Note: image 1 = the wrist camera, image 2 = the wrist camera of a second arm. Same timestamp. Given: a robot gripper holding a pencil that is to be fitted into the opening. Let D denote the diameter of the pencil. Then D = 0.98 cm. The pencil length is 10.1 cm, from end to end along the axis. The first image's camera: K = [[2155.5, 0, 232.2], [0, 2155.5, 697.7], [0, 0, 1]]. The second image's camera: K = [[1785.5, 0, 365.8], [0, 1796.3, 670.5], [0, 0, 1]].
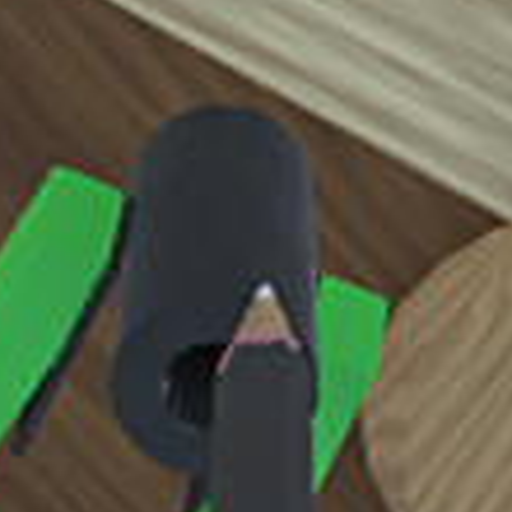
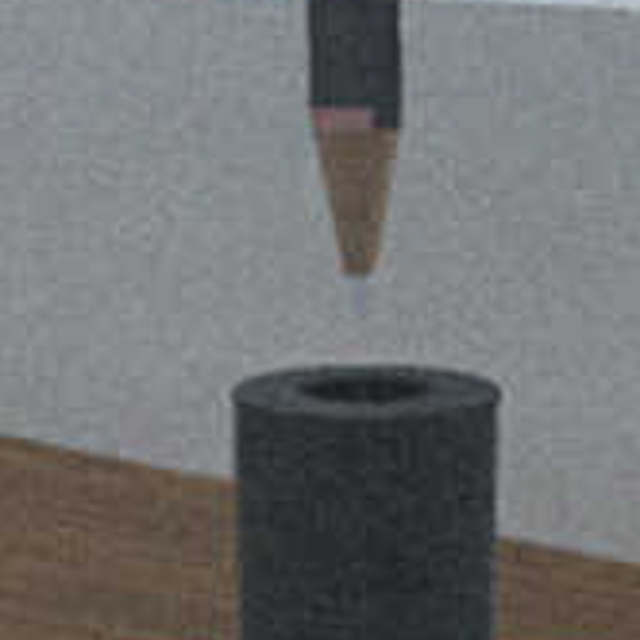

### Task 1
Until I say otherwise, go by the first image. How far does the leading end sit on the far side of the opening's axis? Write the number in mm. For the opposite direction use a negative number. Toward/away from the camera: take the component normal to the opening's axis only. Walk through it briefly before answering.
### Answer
The first image: leading end at (265, 289), opening at (214, 388)
The second image: leading end at (359, 322), opening at (366, 388)
Let g be the gap along the axis, d the offset away from the first image's camera, and s the offset to the right in the first image
s ≈ 5.4 mm
In the first image it looks -10.8 mm out along the axis: 0.5 g + 0.86 d - 0.02 s = -10.8
In the second image it looks 6.3 mm out along the axis: 0.98 g - 0.18 d + 0.08 s = 6.3
Solving: g = 3.3 mm, d = -14.4 mm
Answer: -14.4

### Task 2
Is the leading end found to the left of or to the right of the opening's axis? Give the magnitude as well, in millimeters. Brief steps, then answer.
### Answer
Leading end at (265, 289), opening at (214, 388)
Gap along the axis ≈ 3.4 mm
Pushed straight in, it lands at (265, 275)
Its miss has a component of 48.4 px to the right
Scale that way ≈ 8.97 px/mm
Offset = 48.4 / 8.97 = 5.4 mm
Answer: 5.4 mm right

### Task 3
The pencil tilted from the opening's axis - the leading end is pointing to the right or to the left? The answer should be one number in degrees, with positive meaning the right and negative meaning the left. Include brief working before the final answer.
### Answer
Leading end at (265, 289)
30 mm back along its center line: (262, 431)
If it were straight, that would be at (265, 435)
The difference has a component of 2.9 px to the left
At about 10.29 px/mm, that's 2.9 / 10.29 = 0.3 mm
Its tail end leans asin(0.3 / 30) = 1° that way, so its leading end points to the right
Answer: 1

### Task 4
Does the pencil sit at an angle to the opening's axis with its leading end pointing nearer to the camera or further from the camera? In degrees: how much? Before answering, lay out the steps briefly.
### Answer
Leading end at (265, 289)
30 mm back along its center line: (262, 431)
If it were straight, that would be at (265, 435)
The difference has a component of 4.2 px nearer to the camera
At about 8.86 px/mm, that's 4.2 / 8.86 = 0.5 mm
Its tail end leans asin(0.5 / 30) = 1° that way, so its leading end points further from the camera
Answer: 1 deg further
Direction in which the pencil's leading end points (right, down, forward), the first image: [0.02, -0.61, 0.79]
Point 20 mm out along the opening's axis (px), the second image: (366, 153)
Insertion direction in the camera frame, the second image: [0.00, 0.94, 0.34]
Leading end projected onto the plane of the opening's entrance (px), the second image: (359, 357)
